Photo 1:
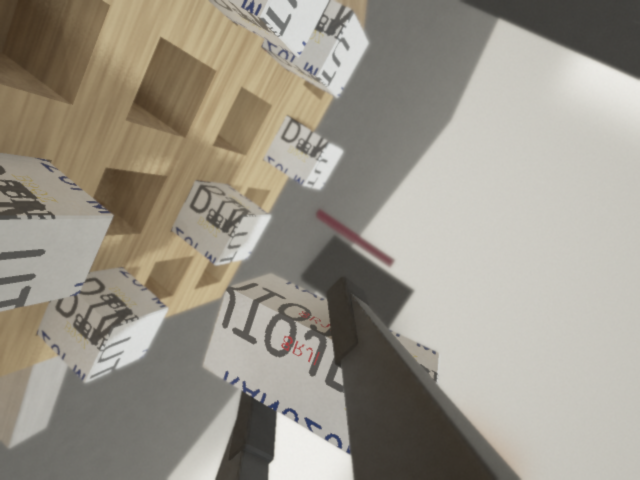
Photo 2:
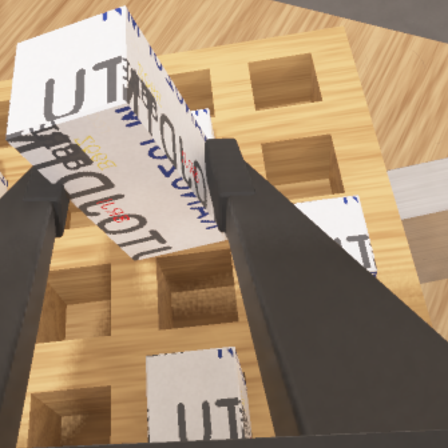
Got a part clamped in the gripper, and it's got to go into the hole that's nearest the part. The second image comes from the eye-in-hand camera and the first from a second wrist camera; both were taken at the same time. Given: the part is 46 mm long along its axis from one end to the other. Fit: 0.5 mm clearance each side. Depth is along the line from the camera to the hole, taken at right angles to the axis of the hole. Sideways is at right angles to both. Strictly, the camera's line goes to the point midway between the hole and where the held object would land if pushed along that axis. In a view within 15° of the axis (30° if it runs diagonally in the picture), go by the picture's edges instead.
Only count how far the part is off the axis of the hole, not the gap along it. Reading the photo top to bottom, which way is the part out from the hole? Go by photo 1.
Toward the bottom

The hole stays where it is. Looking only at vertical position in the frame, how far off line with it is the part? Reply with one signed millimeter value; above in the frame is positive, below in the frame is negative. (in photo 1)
-4 mm

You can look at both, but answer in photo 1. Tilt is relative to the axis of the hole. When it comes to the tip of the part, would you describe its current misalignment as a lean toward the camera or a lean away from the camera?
Away

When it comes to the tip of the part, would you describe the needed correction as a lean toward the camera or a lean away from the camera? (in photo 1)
Toward

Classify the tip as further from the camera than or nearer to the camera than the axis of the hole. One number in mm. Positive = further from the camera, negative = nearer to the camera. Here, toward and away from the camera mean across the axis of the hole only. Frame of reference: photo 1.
0

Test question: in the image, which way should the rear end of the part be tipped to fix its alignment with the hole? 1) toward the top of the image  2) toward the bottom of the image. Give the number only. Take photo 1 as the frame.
2
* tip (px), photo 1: (238, 315)
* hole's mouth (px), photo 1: (125, 204)
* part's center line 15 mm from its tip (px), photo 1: (291, 343)
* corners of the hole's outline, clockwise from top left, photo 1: (105, 167), (167, 175), (140, 233), (76, 237)
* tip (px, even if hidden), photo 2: (178, 208)
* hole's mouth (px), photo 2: (195, 288)
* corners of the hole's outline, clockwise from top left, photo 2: (155, 257), (230, 248), (238, 321), (158, 330)
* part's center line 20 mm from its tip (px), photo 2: (137, 158)
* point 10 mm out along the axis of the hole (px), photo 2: (189, 272)
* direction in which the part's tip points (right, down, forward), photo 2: [0.38, 0.52, 0.76]
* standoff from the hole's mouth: 46 mm
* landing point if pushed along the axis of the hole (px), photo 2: (206, 294)
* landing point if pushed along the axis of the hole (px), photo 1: (114, 213)

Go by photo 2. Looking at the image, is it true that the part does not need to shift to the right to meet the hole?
Yes
